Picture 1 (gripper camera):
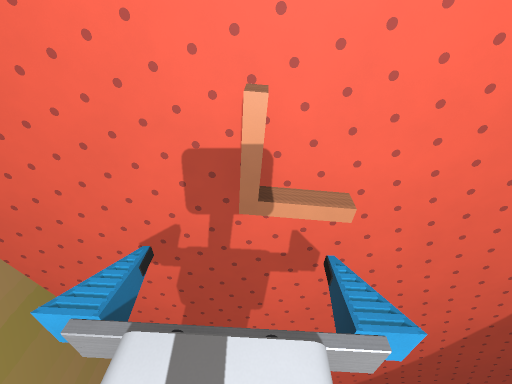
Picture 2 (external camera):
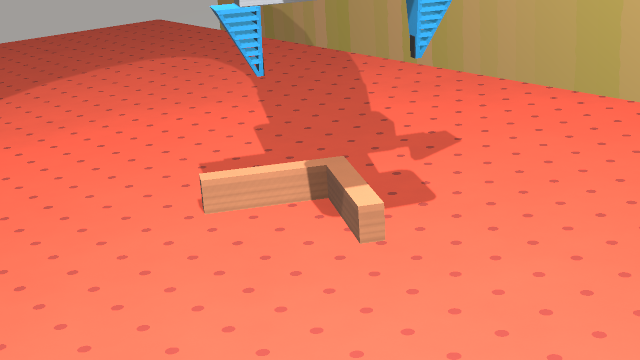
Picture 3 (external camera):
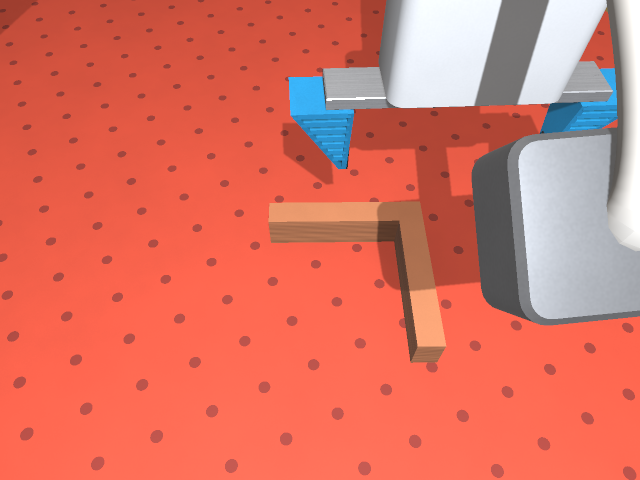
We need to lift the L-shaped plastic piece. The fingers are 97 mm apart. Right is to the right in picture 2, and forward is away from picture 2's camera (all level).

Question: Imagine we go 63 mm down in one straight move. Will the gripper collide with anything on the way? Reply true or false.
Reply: false
